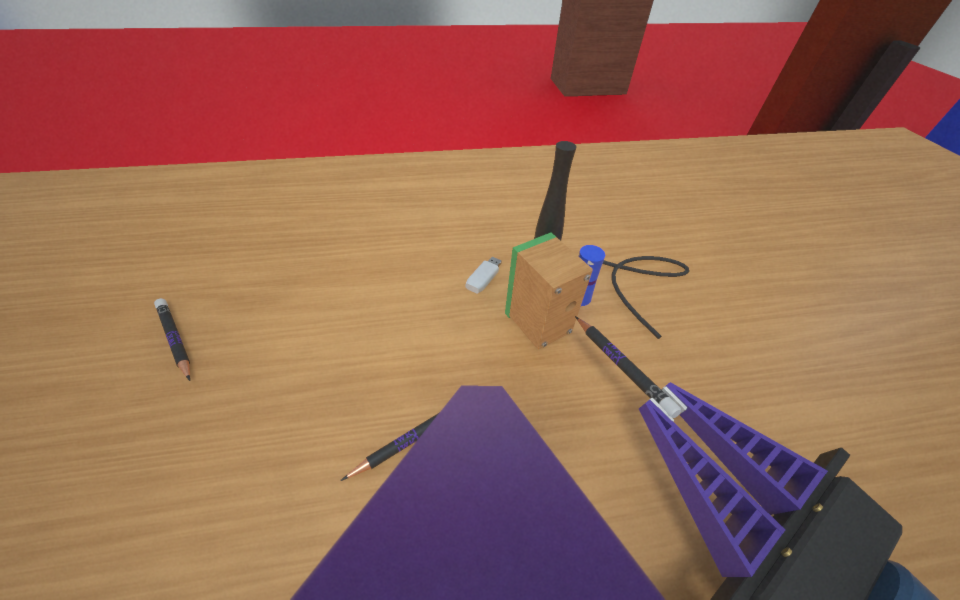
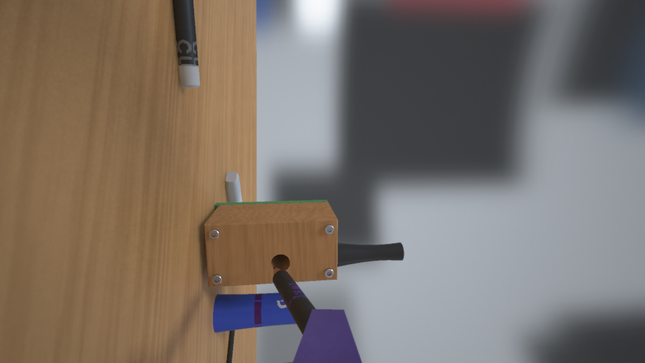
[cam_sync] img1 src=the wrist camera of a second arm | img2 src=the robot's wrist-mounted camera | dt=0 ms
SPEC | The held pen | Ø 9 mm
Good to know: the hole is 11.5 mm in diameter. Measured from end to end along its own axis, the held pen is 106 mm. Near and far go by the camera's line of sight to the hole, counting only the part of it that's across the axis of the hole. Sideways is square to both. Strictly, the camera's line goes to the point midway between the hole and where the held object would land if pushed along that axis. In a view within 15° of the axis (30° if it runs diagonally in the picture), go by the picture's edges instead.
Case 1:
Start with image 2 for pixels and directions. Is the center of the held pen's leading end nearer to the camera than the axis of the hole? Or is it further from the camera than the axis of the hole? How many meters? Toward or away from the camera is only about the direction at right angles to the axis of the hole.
0.0009 m nearer

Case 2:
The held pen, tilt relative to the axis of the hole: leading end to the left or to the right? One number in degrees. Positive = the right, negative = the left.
-12

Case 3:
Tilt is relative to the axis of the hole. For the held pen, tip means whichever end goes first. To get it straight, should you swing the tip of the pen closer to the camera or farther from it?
closer

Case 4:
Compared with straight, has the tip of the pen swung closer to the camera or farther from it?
farther
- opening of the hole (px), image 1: [570, 306]
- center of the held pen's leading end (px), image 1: [575, 316]
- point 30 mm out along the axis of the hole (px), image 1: [596, 331]
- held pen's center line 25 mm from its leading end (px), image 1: [594, 334]
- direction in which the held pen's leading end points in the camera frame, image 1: [-0.39, -0.52, 0.76]
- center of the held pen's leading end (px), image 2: [274, 267]
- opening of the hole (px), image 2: [280, 263]
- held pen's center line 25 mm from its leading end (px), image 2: [283, 281]
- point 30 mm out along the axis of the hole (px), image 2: [279, 288]
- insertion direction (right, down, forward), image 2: [-0.13, -0.17, 0.98]
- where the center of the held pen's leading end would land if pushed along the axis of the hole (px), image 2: [274, 261]
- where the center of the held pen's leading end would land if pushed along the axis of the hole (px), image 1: [568, 309]

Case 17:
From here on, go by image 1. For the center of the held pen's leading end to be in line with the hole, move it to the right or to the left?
right

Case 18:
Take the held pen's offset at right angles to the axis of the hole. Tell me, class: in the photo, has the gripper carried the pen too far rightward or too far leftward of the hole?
It has carried it too far leftward.

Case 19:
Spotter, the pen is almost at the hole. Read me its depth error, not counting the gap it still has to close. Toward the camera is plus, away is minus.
-2.2 mm

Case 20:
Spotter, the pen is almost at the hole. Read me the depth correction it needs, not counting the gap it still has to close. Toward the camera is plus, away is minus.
+2.2 mm
